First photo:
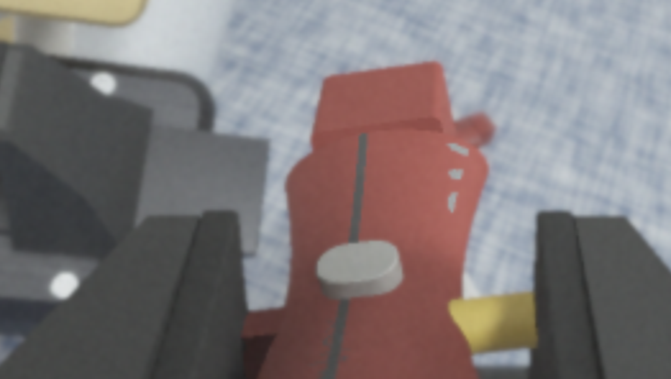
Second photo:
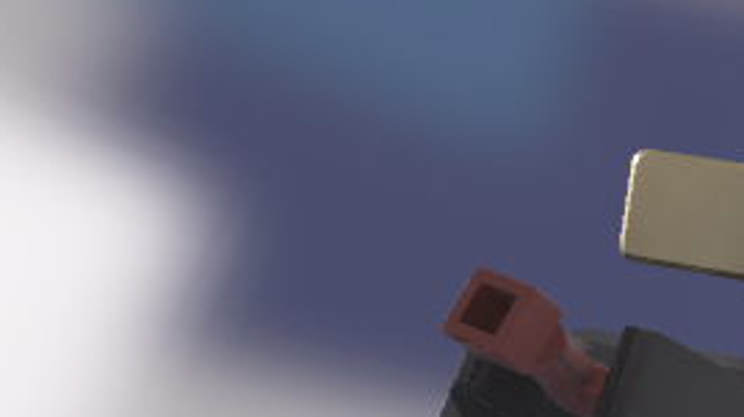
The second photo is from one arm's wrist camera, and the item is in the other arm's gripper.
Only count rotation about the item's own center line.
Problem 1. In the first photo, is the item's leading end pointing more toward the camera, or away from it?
away

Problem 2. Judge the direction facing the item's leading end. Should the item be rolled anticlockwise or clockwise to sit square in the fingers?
anticlockwise
